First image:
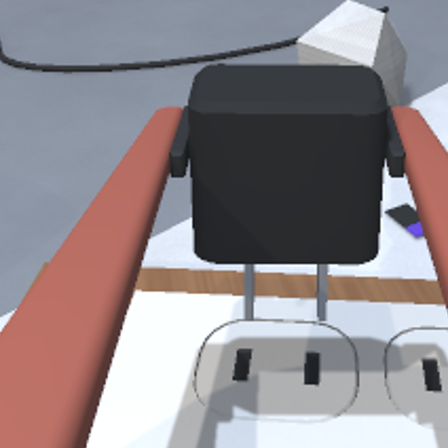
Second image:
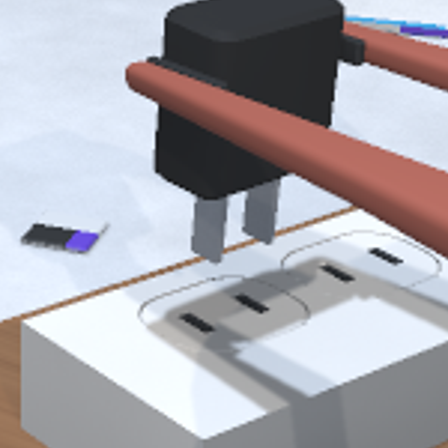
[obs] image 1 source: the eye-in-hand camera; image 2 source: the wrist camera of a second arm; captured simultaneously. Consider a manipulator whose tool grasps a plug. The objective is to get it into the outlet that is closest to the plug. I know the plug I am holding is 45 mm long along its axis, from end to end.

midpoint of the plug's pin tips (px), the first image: x=285, y=309
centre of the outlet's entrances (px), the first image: x=277, y=366
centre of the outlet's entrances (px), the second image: x=224, y=313
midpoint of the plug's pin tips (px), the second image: x=232, y=248
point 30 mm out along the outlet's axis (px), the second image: x=234, y=156
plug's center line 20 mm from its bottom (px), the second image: x=243, y=143
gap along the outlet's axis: 12 mm
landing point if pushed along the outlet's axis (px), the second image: x=228, y=309
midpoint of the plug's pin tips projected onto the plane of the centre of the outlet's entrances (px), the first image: x=285, y=363

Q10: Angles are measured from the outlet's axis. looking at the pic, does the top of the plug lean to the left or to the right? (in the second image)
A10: right

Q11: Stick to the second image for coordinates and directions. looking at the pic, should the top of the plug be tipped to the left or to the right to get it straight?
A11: left

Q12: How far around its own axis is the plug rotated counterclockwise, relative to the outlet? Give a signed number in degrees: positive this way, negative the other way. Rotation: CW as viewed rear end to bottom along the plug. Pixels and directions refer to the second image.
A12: 4

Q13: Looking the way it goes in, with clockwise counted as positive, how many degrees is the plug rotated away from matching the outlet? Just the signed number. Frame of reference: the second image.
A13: -4

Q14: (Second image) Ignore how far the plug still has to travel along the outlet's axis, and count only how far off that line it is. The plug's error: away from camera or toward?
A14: Away from the camera.

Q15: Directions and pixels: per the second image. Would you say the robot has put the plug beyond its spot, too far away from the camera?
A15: Yes

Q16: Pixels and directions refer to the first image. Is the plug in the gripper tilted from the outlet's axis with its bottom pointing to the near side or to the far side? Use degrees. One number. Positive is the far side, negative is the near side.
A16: 2

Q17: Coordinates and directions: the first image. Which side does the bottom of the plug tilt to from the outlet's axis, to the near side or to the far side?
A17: far side
